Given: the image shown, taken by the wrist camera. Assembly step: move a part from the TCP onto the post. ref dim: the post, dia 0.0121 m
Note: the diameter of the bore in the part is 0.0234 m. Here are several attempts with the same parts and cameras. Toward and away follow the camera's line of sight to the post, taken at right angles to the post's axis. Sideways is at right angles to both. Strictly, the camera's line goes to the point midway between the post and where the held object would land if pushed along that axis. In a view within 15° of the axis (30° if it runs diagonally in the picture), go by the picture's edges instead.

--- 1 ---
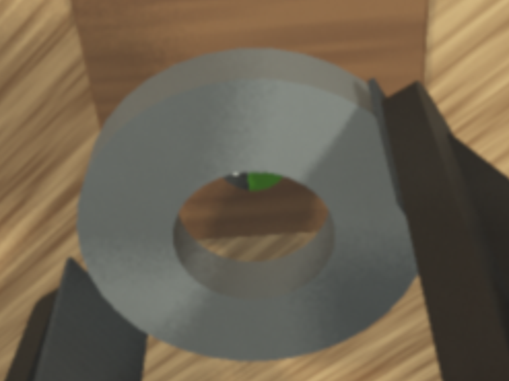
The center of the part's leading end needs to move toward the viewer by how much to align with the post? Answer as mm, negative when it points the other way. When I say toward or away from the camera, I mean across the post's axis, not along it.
0.0

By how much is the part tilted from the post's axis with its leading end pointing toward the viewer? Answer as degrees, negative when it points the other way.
0

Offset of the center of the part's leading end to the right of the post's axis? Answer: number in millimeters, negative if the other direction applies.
0.0

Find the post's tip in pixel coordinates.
(252, 160)

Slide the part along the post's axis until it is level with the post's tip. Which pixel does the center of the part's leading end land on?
(252, 160)

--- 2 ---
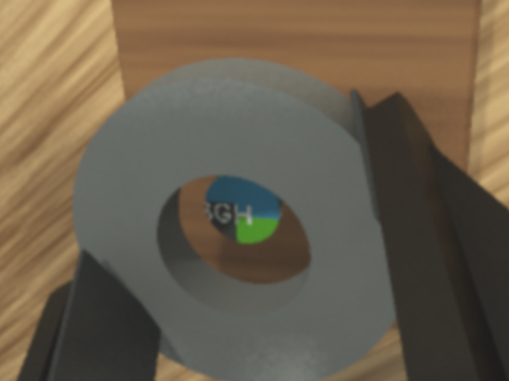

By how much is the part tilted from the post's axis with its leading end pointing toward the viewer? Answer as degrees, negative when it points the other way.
0

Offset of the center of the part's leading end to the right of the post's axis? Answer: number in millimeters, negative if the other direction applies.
2.0

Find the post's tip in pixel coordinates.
(241, 208)

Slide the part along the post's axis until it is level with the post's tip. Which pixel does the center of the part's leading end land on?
(252, 215)
